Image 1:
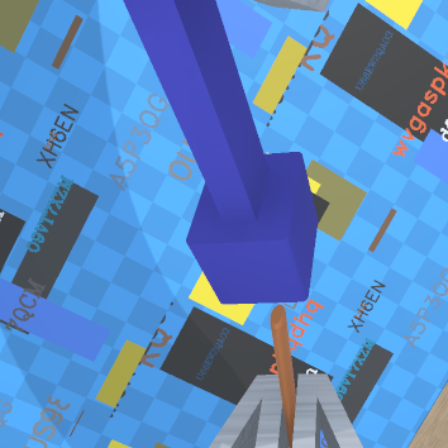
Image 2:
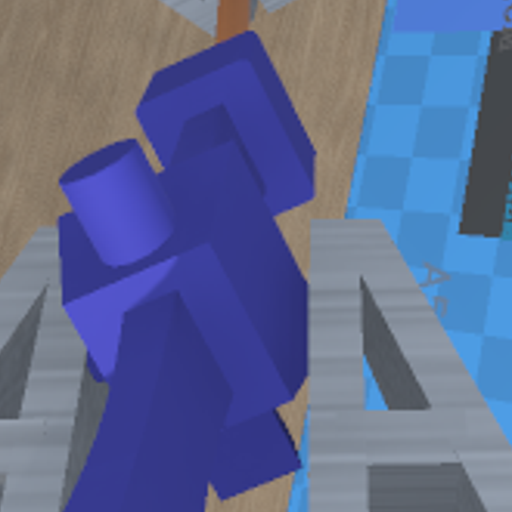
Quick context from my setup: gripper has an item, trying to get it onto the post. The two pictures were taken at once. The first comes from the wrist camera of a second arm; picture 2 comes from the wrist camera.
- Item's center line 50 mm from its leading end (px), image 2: [177, 362]
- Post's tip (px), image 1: [277, 313]
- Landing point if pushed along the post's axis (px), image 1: [278, 308]
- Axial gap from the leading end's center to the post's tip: 0.86 cm
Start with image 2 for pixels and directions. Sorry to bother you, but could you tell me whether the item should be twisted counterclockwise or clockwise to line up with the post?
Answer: Counterclockwise
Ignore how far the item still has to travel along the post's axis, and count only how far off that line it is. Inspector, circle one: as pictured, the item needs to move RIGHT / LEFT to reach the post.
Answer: Left
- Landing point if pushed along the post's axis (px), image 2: [236, 70]
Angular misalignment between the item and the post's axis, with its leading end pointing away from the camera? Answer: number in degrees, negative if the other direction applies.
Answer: 16.3
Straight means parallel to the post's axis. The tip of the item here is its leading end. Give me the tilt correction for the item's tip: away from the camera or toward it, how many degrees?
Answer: Toward the camera, 16.3°
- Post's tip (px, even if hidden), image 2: [231, 62]
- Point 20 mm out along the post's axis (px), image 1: [260, 184]
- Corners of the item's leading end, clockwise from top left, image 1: [240, 222], [319, 218], [308, 303], [218, 306]
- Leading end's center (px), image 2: [234, 115]
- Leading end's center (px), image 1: [271, 259]
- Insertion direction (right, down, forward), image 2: [-0.04, -0.52, 0.86]
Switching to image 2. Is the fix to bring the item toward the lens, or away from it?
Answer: Toward the lens, 0.9 mm.
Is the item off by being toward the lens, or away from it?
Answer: Away from the lens, 0.9 mm.
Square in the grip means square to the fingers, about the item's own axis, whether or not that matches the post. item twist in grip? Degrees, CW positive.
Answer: -23.2°
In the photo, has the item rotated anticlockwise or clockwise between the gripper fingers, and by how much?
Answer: It has rotated 23.2° anticlockwise between the fingers.
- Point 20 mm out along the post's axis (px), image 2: [224, 175]
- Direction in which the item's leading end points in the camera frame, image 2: [0.00, -0.25, 0.97]
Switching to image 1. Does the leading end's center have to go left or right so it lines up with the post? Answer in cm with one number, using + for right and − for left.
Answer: -0.02
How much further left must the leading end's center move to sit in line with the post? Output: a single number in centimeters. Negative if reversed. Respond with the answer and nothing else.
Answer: 0.02
